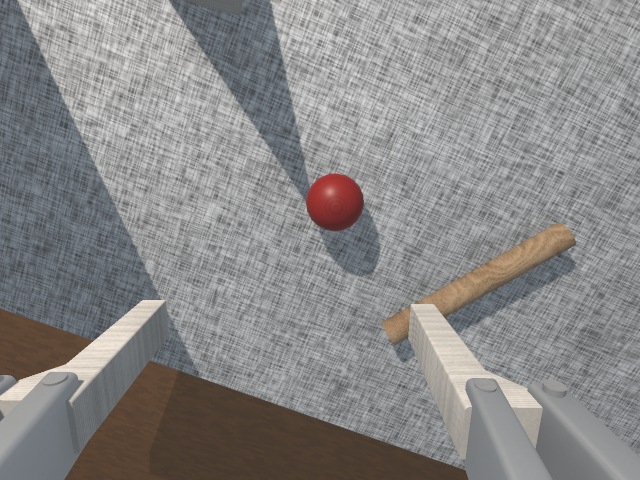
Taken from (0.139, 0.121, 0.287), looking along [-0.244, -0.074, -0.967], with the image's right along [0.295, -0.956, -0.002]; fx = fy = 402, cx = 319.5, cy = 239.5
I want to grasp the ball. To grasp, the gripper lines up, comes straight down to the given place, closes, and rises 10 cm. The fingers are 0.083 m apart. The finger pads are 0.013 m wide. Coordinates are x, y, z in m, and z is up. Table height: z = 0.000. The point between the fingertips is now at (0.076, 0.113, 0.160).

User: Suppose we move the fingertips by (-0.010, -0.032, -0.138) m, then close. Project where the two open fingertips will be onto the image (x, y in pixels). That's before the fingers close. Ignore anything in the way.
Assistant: (283, 254) and (404, 255)

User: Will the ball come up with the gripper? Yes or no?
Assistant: No

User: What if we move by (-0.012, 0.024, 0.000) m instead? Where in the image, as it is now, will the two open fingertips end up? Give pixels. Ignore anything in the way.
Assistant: (93, 330) and (333, 333)

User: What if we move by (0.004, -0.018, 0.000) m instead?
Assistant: (222, 321) and (463, 325)
